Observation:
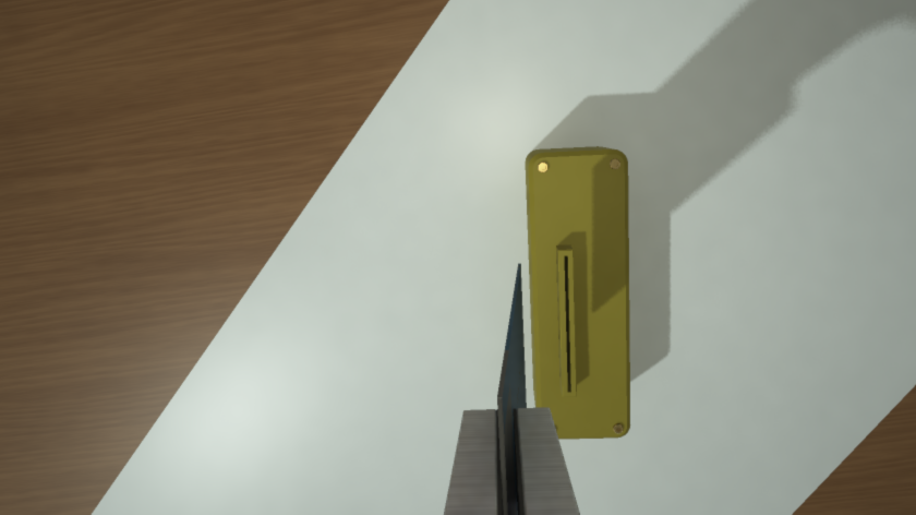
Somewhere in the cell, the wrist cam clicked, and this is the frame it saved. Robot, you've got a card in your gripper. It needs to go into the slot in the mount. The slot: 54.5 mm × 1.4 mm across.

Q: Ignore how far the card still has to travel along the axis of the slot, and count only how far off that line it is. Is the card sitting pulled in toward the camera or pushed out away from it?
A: Pulled in toward the camera, 8.6 mm.

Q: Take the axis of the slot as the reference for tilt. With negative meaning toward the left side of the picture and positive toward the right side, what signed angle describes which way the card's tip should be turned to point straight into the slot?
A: -4°

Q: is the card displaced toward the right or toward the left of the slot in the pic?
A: toward the left

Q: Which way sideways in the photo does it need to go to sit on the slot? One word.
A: right

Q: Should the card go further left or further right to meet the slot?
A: right
